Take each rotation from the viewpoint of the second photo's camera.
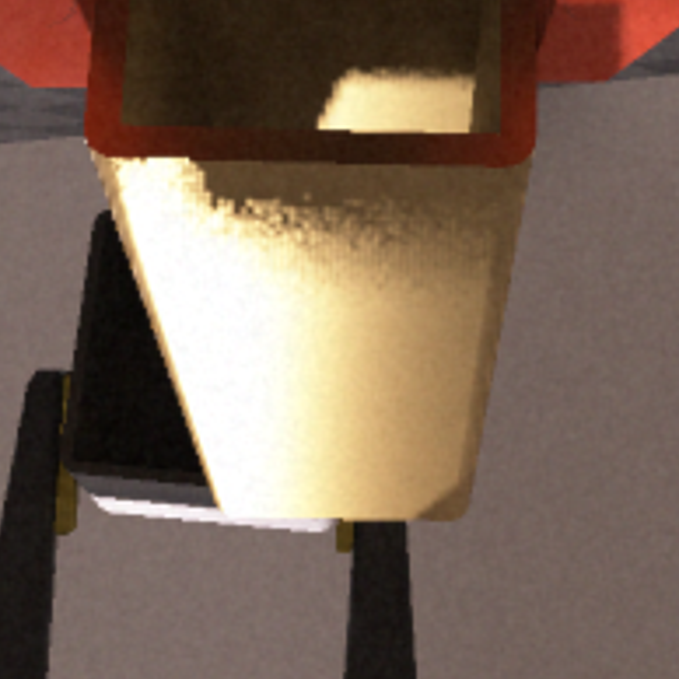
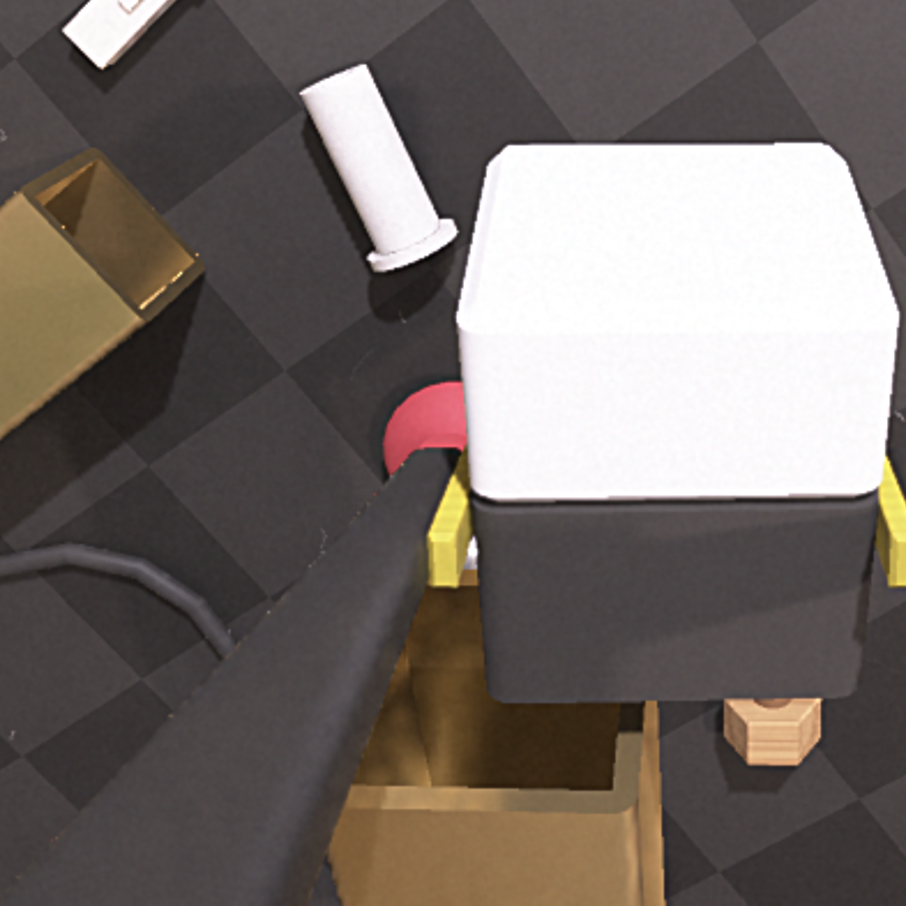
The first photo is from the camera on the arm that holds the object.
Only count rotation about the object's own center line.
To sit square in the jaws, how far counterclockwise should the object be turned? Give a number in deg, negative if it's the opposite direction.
-3
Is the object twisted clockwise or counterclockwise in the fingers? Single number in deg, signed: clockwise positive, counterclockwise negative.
-3
